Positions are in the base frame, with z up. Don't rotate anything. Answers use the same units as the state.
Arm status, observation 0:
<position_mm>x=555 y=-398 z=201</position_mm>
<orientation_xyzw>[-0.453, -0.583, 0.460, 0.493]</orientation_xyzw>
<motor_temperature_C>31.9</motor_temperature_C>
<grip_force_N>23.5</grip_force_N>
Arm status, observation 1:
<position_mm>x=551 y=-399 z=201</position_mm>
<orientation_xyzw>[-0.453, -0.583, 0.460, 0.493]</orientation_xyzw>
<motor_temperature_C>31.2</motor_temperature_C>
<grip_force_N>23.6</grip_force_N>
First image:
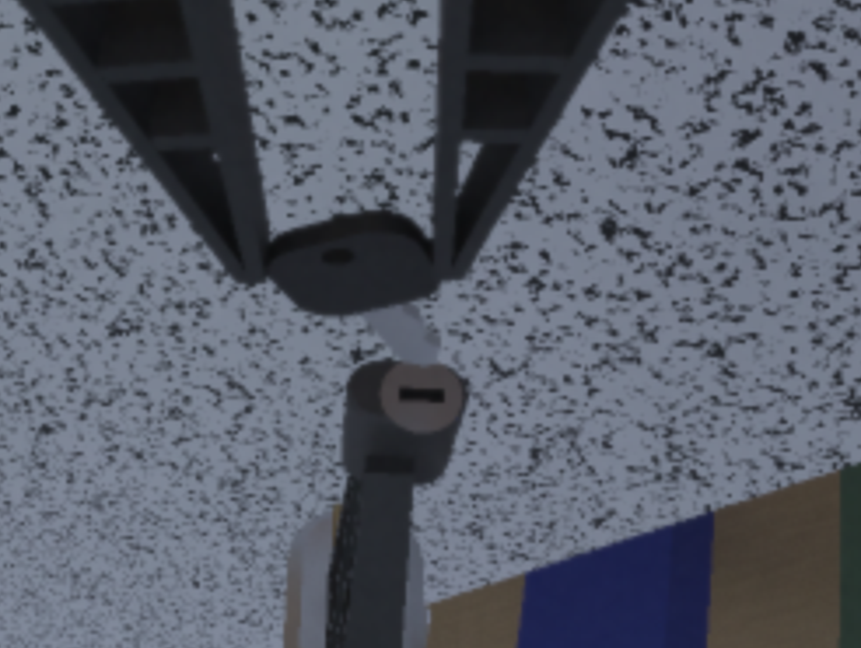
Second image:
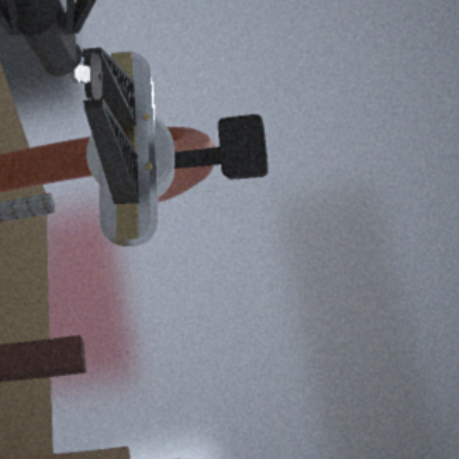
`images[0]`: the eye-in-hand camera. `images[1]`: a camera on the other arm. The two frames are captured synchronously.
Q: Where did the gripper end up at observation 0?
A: x=555 y=-398 z=201
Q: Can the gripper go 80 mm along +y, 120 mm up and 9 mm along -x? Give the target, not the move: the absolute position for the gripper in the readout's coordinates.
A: x=542 y=-319 z=321
